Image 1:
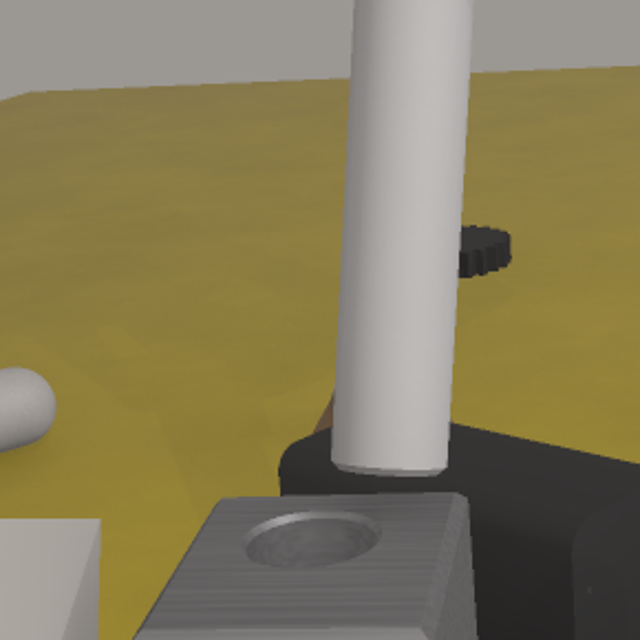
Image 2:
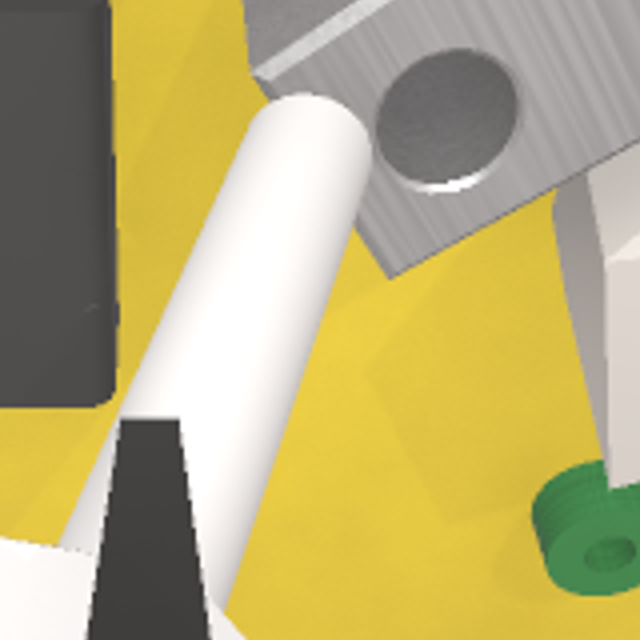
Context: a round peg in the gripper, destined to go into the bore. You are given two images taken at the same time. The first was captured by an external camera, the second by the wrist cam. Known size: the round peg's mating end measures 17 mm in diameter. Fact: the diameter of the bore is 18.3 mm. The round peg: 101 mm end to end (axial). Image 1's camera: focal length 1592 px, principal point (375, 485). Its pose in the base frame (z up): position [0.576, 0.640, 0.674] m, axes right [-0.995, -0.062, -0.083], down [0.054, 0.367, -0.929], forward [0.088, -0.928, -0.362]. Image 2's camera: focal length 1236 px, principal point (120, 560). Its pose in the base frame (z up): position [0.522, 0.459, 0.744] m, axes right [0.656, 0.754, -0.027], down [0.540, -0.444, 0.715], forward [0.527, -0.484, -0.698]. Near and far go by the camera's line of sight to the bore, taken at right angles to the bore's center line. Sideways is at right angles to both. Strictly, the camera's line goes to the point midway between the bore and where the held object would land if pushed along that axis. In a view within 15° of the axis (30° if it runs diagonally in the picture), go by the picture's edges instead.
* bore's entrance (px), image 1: (310, 538)
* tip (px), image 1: (388, 470)
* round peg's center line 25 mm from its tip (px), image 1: (397, 299)
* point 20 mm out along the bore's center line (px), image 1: (296, 401)
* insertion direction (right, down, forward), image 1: [0.08, 0.93, 0.36]
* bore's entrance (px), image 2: (447, 123)
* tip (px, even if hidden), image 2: (309, 150)
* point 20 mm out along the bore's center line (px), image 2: (473, 201)
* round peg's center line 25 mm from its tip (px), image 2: (264, 264)
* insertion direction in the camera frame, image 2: [0.03, -0.72, 0.70]
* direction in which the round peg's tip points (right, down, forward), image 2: [0.31, -0.74, 0.60]
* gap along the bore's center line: 3.6 mm
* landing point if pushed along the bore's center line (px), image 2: (307, 137)
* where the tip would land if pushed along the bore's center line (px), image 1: (390, 493)

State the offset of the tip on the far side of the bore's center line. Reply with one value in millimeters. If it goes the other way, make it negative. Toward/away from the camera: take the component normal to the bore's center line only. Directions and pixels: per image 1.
+13.9

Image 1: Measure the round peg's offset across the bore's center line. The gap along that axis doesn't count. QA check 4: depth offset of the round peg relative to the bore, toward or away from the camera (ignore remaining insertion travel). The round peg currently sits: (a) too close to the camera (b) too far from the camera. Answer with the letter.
b

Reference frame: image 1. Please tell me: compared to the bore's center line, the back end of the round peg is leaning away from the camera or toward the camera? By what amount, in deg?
14.9 degrees away

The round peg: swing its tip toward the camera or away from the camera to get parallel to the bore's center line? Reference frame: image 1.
away

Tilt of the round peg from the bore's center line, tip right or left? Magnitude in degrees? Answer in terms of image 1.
8.3 degrees left

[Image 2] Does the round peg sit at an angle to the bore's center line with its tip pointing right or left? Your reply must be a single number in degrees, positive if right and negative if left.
+17.0

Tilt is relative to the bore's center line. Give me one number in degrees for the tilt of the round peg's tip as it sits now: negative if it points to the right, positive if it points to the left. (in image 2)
-17.0°
